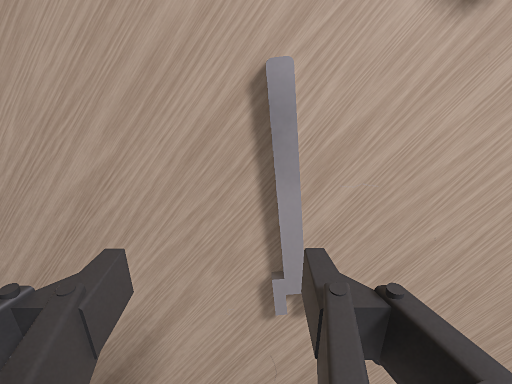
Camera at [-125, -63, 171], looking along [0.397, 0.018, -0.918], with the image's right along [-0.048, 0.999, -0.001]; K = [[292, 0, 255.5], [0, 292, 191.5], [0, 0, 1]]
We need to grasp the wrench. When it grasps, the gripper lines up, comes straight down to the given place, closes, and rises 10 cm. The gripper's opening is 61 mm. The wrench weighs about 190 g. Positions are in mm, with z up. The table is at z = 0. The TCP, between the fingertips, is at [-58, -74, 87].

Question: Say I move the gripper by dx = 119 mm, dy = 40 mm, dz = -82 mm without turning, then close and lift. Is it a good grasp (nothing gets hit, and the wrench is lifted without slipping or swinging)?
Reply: No.

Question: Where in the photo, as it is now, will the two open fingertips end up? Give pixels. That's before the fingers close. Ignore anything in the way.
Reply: [243, 329] and [322, 329]
